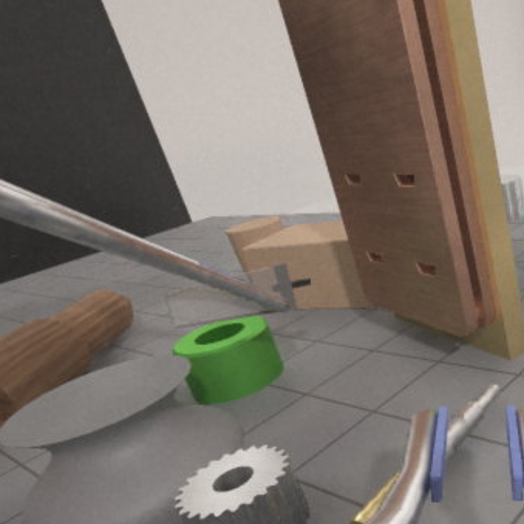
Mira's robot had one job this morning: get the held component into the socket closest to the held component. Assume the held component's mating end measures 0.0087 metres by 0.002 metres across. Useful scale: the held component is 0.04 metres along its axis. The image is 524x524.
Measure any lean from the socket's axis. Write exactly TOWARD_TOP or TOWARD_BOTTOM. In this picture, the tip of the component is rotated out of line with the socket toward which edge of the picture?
TOWARD_BOTTOM

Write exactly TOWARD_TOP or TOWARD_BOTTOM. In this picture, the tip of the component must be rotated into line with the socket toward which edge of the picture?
TOWARD_TOP

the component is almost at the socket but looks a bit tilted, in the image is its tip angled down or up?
its tip is angled down.

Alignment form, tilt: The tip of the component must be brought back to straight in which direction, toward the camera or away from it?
The tip must be brought back 4° away from the camera.

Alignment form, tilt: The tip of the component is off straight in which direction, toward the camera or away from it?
The tip is off straight by 4° toward the camera.

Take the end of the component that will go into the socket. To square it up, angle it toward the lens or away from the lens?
Away from the lens
